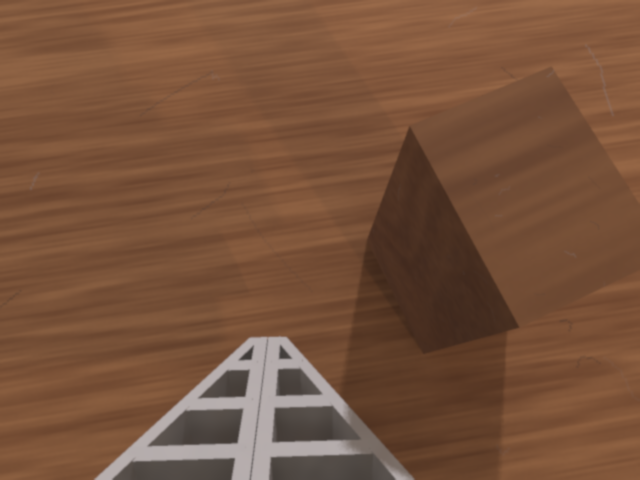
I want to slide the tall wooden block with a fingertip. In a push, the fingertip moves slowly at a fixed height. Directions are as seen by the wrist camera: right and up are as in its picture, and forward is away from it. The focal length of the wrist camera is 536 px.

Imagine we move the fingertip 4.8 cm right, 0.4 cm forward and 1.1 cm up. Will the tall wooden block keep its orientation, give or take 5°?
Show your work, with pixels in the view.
The push goes from (268, 344) to (472, 294).
In the view, it goes mostly right.
The center of mass is at (471, 244). Projected to the push's height, it's at (445, 268).
The push's line passes below the center of mass.
Pushing right, below the center of mass, turns it counterclockwise.
Answer: No.

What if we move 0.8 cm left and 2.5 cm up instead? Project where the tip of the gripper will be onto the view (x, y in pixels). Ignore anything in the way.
(234, 238)
